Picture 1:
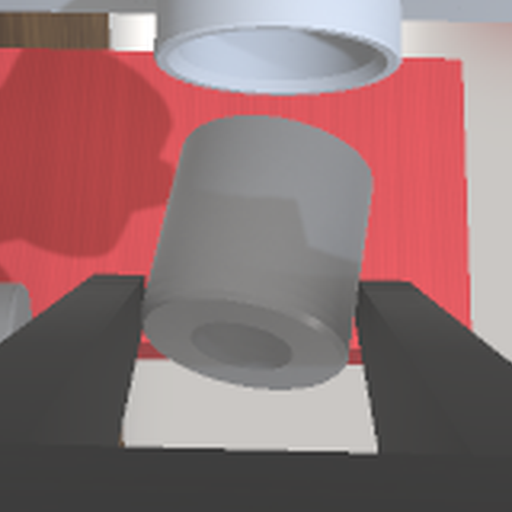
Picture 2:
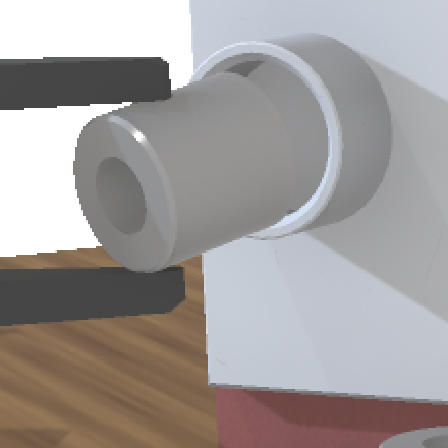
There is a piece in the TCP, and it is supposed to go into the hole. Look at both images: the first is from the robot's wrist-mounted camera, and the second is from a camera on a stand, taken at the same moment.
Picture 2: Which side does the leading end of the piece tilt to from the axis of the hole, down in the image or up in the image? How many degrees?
Up, 6°

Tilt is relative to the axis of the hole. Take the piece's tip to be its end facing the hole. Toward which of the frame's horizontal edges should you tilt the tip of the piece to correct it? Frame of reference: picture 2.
Toward the bottom edge

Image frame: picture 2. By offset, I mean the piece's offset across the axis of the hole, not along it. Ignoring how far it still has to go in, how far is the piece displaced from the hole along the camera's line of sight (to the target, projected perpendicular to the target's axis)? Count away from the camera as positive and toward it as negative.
-5.6 mm

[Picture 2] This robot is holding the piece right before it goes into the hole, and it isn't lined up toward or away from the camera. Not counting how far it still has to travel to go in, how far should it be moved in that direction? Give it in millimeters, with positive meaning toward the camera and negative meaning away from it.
-5.6 mm

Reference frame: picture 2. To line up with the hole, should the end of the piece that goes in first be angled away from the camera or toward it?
away

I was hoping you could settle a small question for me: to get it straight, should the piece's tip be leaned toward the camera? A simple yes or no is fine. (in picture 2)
No

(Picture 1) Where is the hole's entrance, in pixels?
(277, 63)

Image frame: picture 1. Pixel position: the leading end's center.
(276, 170)

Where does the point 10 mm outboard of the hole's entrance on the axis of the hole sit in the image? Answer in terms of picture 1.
(276, 139)

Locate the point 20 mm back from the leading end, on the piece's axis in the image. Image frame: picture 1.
(248, 312)

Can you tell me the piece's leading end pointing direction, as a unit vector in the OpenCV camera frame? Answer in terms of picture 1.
[0.19, -0.76, 0.62]

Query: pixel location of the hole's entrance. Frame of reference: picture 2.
(256, 141)

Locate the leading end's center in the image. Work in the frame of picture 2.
(243, 150)

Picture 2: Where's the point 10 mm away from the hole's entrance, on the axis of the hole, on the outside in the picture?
(222, 149)

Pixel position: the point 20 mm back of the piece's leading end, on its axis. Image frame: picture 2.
(143, 187)

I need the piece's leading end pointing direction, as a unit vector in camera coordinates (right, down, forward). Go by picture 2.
[0.77, -0.36, 0.52]

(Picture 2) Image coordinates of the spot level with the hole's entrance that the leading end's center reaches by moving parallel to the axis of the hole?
(286, 140)

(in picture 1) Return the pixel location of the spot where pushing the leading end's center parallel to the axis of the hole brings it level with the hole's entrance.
(277, 75)

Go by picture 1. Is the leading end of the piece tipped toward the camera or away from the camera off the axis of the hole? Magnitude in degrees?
Away, 19°

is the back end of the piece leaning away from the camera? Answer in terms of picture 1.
no
